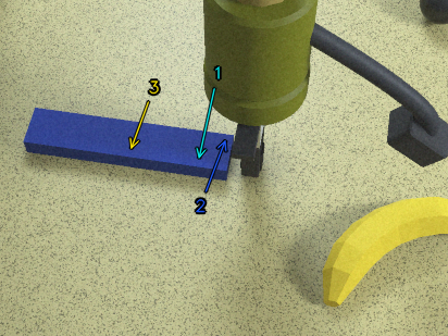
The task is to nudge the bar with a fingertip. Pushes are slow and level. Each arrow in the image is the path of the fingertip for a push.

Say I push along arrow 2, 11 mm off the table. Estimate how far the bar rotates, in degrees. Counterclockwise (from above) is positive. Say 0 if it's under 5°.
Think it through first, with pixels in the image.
The push goes from (205, 191) to (225, 141).
In the image, it goes mostly up.
The center of mass is at (129, 143).
The push's line passes right of the center of mass.
Pushing up, right of the center of mass, turns it counterclockwise.
Answer: 23
